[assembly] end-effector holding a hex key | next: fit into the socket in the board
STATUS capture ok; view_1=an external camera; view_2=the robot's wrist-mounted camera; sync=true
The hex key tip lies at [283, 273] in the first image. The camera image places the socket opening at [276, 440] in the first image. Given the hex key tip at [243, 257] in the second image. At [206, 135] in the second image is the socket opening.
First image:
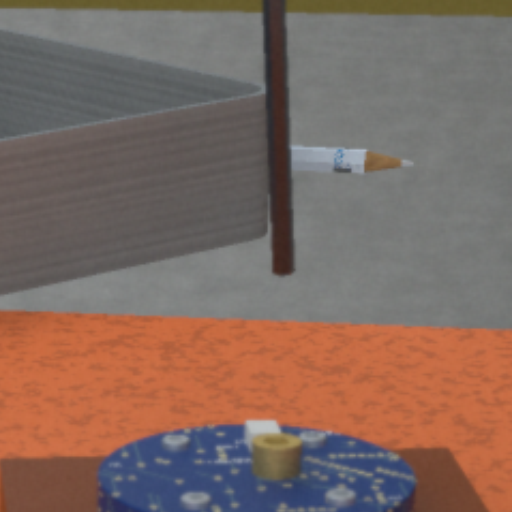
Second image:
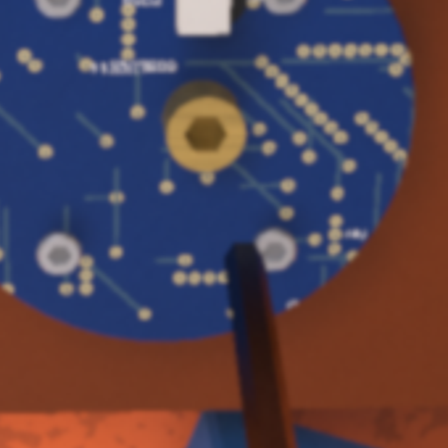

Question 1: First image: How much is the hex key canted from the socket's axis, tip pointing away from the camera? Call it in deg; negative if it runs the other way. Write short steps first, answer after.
If it were straight, the hex key would be seen about 75° from end-on
It's seen about 74° from end-on
Its rear end leans 75 - 74 = 1° towards the camera, so its tip points away from the camera
So: +1
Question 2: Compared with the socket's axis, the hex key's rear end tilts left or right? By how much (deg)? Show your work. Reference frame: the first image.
Tip at [283, 273]
30 mm back along its center line: [277, 97]
If it were straight, that would be at [288, 96]
The difference has a component of 10.8 px left
At about 6.16 px/mm, that's 10.8 / 6.16 = 1.8 mm
Its rear end leans asin(1.8 / 30) = 3° that way, so its tip points right
So: Left, 3°
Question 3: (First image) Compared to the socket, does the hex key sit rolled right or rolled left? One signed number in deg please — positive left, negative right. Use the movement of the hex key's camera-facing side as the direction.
0
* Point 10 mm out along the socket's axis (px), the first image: [278, 385]
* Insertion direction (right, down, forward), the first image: [0.02, 0.95, 0.32]
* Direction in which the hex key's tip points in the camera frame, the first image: [0.08, 0.94, 0.32]
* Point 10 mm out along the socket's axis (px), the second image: [216, 170]
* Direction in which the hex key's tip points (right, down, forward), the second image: [0.05, -0.38, 0.92]
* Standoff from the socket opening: 29.8 mm
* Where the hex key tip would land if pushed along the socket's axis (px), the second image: [209, 139]
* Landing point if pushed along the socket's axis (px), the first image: [279, 441]
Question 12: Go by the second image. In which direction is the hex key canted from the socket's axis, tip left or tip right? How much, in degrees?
Right, 3°
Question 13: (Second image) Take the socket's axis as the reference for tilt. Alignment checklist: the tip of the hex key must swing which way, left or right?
left
